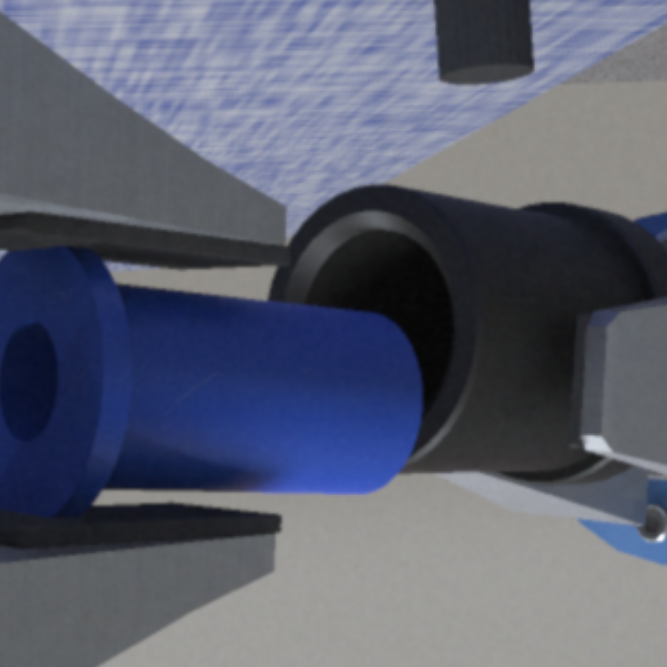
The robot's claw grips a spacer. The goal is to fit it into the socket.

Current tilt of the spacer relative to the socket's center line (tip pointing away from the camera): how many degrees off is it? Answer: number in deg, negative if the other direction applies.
-8

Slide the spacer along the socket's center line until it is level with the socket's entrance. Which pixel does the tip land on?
(440, 405)

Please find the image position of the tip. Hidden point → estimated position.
(359, 403)

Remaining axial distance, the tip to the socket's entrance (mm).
10.2 mm

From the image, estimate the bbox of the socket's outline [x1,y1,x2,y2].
[290, 228, 443, 430]

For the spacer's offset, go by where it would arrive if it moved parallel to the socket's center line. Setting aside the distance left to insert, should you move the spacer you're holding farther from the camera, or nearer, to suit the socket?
Farther

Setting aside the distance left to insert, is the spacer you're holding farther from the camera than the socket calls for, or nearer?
Nearer

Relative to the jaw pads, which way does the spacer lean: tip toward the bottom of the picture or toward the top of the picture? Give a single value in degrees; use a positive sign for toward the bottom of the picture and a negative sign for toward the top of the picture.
2

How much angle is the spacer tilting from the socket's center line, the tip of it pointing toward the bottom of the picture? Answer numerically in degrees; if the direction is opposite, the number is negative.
1

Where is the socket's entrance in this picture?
(363, 329)

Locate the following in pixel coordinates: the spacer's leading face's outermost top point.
(366, 312)

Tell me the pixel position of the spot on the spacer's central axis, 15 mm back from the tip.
(201, 392)

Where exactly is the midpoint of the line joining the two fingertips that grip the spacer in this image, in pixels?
(231, 388)

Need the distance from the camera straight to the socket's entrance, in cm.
13.2 cm

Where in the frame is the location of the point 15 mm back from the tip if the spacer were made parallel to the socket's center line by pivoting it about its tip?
(219, 399)

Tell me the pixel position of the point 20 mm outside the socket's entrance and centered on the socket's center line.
(192, 315)

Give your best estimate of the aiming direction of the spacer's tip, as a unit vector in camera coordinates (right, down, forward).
[0.77, 0.03, 0.63]

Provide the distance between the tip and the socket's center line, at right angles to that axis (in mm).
10.8 mm

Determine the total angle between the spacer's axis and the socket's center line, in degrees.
8 degrees
